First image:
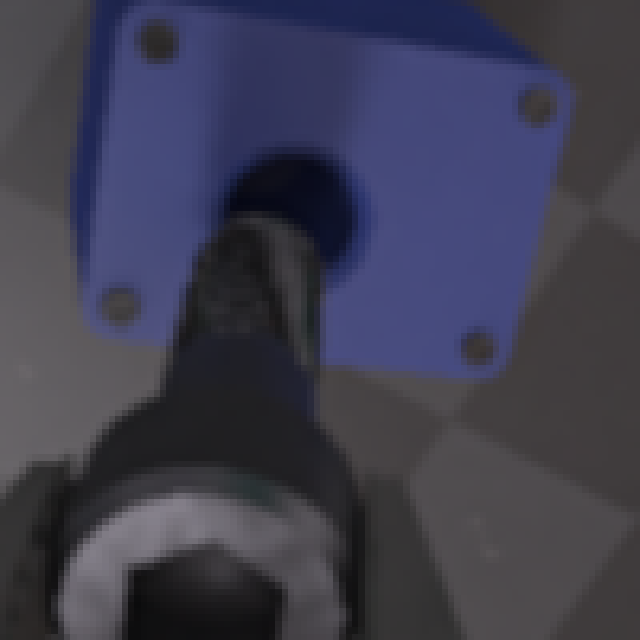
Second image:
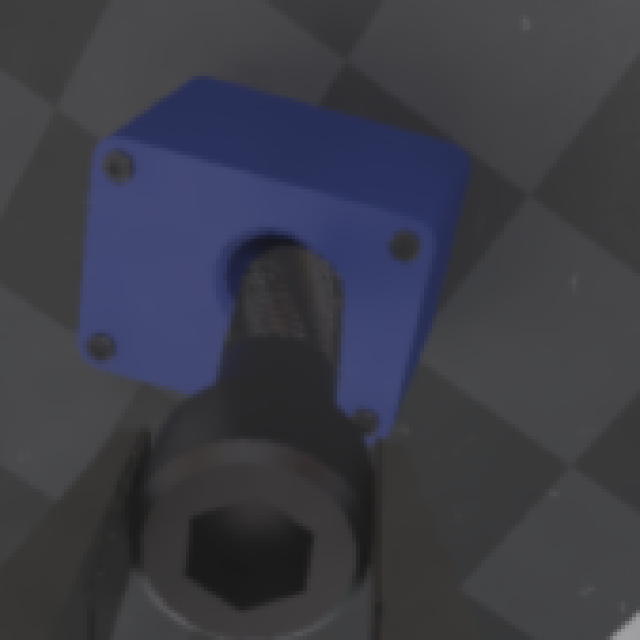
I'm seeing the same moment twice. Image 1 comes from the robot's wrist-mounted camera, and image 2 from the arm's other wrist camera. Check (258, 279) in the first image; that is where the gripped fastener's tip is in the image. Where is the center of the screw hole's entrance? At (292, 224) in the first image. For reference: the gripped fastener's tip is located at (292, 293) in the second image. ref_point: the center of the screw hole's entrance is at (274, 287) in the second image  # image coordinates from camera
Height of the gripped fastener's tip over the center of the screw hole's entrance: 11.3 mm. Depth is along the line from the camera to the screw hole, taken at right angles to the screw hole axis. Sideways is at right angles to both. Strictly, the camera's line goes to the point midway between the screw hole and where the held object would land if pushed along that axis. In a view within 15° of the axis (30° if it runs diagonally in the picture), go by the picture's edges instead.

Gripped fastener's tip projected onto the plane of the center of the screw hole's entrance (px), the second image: (307, 271)
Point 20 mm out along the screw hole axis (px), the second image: (244, 328)
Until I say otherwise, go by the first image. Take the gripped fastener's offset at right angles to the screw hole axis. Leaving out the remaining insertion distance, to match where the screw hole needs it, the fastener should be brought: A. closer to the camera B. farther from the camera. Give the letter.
A
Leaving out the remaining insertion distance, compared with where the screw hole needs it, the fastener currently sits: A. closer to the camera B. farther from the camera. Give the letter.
B
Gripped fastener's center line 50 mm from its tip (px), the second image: (272, 416)
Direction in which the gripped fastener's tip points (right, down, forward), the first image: [-0.04, -0.48, 0.88]
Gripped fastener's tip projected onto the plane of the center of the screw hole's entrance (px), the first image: (247, 252)
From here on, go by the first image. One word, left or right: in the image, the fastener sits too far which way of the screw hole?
left
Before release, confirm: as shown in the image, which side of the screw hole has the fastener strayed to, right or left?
Left
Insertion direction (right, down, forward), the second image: [0.17, -0.48, 0.86]
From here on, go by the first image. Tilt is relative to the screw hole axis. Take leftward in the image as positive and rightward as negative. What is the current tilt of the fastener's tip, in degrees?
-11°
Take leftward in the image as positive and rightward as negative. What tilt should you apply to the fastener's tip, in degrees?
11°
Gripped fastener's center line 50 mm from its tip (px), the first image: (232, 437)
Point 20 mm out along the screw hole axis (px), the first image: (315, 270)
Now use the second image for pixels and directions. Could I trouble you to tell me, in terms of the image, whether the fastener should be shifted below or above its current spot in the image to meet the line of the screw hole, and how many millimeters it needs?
Below, 3.9 mm
